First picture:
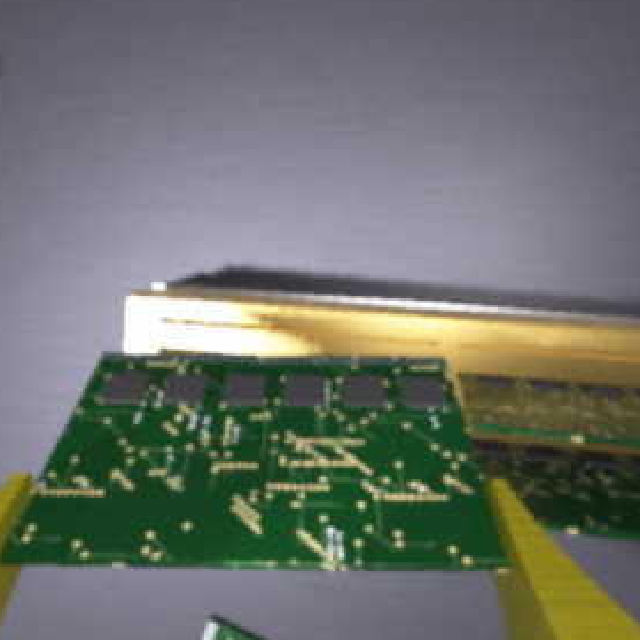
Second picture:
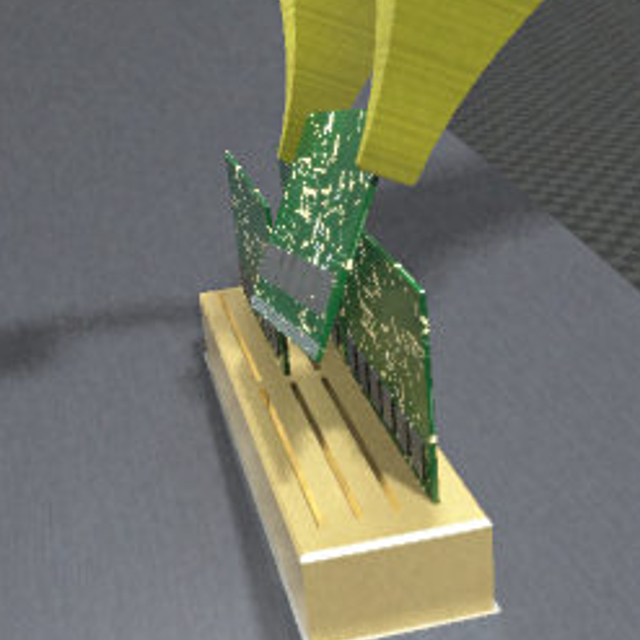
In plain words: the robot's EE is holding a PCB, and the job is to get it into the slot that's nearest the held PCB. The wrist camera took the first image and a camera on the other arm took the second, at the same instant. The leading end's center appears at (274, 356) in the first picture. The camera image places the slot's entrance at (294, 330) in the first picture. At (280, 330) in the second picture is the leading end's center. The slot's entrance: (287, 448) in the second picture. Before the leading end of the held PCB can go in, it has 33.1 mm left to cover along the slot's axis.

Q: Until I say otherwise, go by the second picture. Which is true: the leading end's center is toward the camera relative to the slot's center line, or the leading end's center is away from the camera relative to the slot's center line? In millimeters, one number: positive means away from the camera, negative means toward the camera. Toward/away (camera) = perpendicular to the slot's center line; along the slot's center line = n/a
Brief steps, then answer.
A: The second picture: leading end at (280, 330), slot at (287, 448)
The first picture: leading end at (274, 356), slot at (294, 330)
Let g be the gap along the axis, d the offset away from the second picture's camera, and s the offset to the right in the second picture
s ≈ 1.8 mm
In the second picture it looks 30.6 mm out along the axis: 0.9 g + 0.44 d = 30.6
In the first picture it looks 7.8 mm out along the axis: 0.24 g - 0.68 d + 0.69 s = 7.8
Solving: g = 33.0 mm, d = 2.0 mm
Final answer: 2.0
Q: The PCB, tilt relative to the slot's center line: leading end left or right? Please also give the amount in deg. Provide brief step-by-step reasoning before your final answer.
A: Leading end at (280, 330)
50 mm back along its center line: (337, 146)
If it were straight, that would be at (256, 143)
The difference has a component of 81.3 px right
At about 3.98 px/mm, that's 81.3 / 3.98 = 20.4 mm
Its tail end leans asin(20.4 / 50) = 24° that way, so its leading end points left
Final answer: left, 24°
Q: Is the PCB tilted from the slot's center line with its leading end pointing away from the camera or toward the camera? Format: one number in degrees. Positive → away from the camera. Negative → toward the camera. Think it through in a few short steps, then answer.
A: If it were straight, the PCB would be seen about 70° from end-on
It's seen about 84° from end-on
Its tail end leans 84 - 70 = 14° away from the camera, so its leading end points toward the camera
Final answer: -14
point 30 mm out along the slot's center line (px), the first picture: (271, 345)
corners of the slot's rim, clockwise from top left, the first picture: (164, 316), (433, 337), (433, 345), (164, 323)
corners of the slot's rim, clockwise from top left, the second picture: (258, 390), (265, 389), (324, 522), (315, 524)
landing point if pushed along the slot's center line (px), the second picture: (294, 444)
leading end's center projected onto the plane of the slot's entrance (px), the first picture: (299, 337)
